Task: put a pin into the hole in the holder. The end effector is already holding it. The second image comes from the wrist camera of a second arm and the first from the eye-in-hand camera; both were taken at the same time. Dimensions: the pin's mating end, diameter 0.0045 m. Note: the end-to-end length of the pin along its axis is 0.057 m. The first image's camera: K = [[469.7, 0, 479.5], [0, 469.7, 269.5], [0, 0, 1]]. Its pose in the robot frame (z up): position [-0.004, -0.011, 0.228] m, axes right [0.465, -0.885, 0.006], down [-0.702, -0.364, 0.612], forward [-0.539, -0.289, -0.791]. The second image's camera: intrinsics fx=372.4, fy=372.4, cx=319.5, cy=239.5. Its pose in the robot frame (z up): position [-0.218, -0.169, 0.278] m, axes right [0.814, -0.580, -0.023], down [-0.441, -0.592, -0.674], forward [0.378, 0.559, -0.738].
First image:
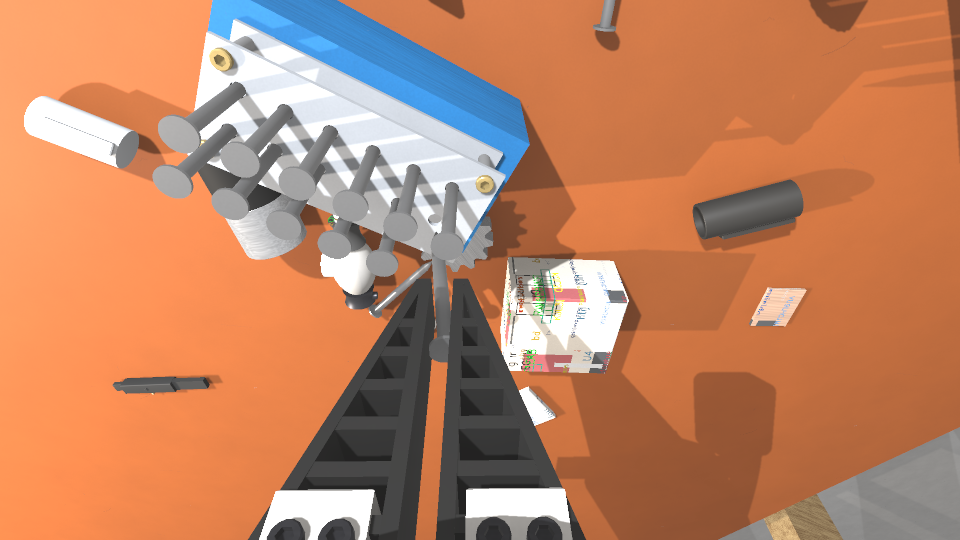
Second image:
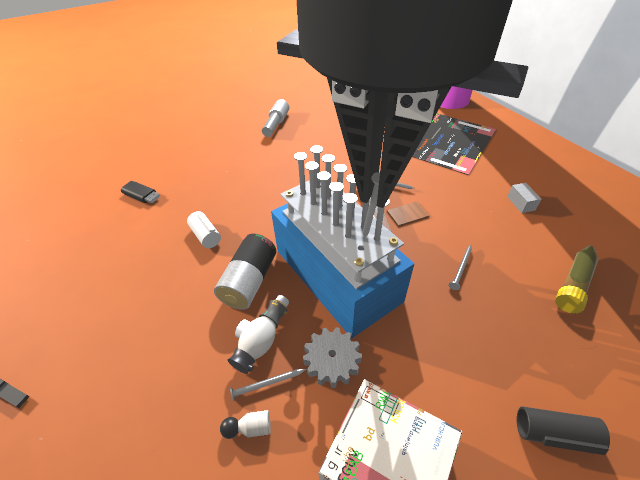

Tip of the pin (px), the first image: [436, 232]
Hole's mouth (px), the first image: [434, 220]
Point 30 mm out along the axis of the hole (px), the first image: [428, 268]
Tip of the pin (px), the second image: [364, 238]
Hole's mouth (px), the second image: [361, 247]
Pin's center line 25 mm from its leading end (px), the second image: [370, 214]
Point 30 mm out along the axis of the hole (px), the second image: [363, 218]
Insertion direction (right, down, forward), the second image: [0.02, 0.67, 0.74]
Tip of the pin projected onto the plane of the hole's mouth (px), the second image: [363, 247]
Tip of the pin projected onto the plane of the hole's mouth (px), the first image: [438, 217]
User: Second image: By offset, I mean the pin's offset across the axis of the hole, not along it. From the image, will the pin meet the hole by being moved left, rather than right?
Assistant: Yes
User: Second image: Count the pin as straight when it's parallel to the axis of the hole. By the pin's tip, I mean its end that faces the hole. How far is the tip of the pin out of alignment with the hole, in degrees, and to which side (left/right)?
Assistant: 6 degrees, left
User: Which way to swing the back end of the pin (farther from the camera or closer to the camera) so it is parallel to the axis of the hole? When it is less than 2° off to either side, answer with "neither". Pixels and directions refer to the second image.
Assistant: Farther
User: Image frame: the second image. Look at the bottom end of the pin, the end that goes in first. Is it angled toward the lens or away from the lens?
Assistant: away
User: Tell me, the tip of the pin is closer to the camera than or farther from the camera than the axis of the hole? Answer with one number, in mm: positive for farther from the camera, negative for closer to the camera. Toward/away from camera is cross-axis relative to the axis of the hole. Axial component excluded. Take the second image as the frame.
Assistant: 0
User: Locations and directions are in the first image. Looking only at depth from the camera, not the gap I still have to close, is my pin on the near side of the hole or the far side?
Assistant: It's on the near side.
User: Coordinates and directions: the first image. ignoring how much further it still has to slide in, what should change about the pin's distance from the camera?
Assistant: make it farther
